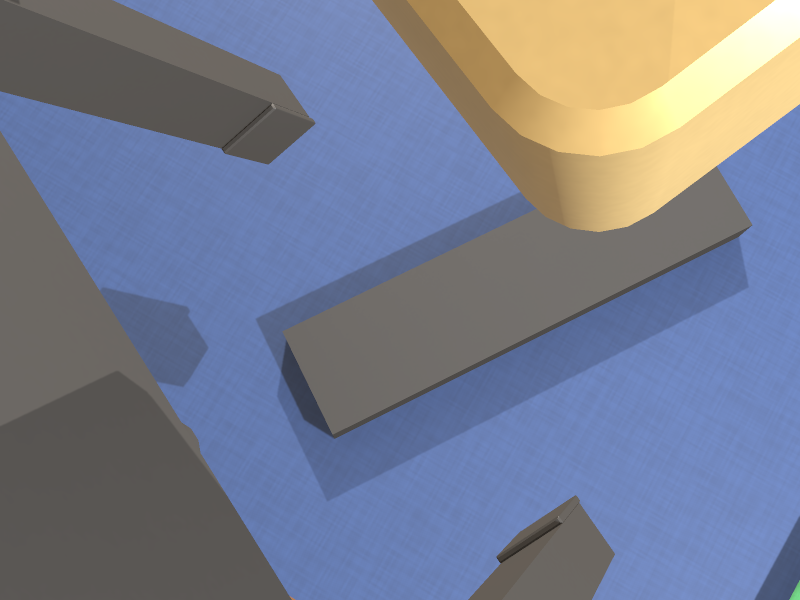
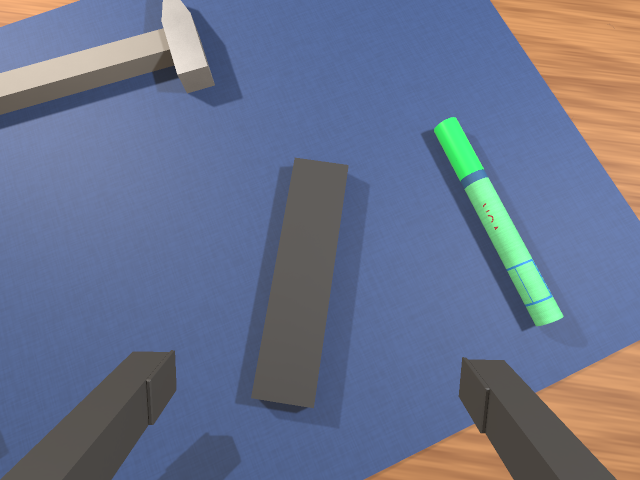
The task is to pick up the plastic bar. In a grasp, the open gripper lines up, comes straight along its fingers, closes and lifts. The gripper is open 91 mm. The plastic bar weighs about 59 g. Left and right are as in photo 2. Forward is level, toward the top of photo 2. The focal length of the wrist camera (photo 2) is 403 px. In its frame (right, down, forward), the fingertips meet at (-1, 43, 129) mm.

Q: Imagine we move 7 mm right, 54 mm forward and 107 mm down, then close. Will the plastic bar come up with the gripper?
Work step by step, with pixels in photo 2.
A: Open fingertips: (255, 268) and (404, 271)
Their height above the table: 8 mm
Way in: clear.
The fingers overlap it by 8 mm from their tips.
Width at the pads: 35 mm
Once gripped, the pads press on it head-on.
Weight: about 59 g
Center of mass: (303, 274)
The pads can hold that.
Answer: Yes.

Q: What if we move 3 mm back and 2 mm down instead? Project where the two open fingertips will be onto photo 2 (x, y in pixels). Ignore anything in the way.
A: (178, 377) and (458, 384)

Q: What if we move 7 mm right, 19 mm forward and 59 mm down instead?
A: (237, 322) and (429, 326)

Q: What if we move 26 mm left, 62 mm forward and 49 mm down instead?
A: (169, 227) and (359, 231)

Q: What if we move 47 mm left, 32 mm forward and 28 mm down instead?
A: (90, 282) and (313, 288)
